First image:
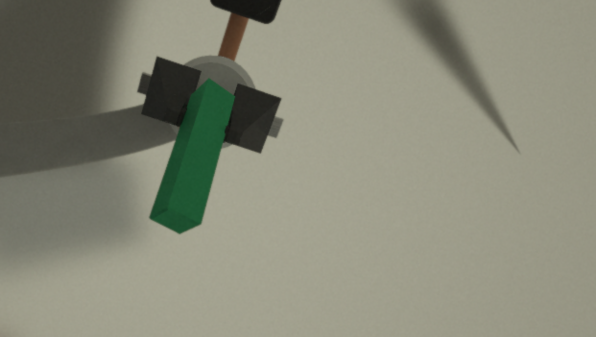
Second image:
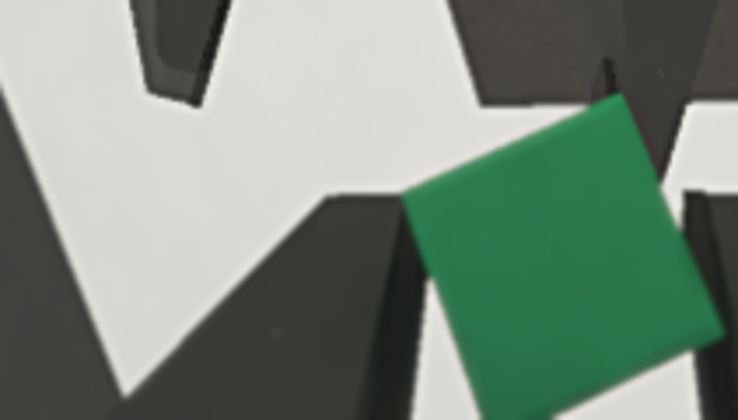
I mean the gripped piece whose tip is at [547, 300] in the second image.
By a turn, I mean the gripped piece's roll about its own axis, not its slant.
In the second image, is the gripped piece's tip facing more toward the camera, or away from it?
Away

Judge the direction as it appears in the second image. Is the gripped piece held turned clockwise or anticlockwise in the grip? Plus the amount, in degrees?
23° anticlockwise
